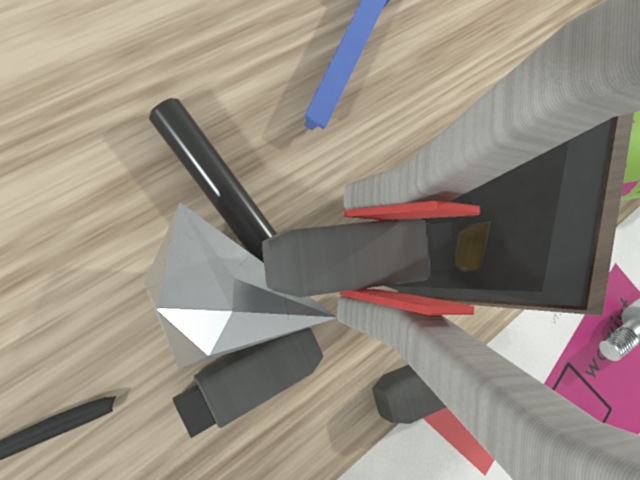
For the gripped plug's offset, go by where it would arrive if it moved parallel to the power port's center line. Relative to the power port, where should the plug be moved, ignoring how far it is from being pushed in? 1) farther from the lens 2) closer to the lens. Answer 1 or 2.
1
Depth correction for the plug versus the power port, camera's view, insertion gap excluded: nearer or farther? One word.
farther
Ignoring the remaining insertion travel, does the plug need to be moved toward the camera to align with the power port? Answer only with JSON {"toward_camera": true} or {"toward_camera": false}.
{"toward_camera": false}
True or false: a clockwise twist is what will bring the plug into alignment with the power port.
False
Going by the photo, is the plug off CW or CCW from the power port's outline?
It's off 5° CW.
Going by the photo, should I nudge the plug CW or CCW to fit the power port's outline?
Nudge it 5° CCW.
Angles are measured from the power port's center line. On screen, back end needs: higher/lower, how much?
Higher, 24°
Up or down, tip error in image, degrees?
Up 24°
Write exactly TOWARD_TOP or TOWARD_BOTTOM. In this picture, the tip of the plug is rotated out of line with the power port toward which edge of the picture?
TOWARD_TOP
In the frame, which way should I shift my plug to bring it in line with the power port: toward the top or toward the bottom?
top
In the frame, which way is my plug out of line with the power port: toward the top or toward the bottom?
bottom
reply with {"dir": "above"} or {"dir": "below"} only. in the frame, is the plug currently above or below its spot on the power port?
{"dir": "below"}
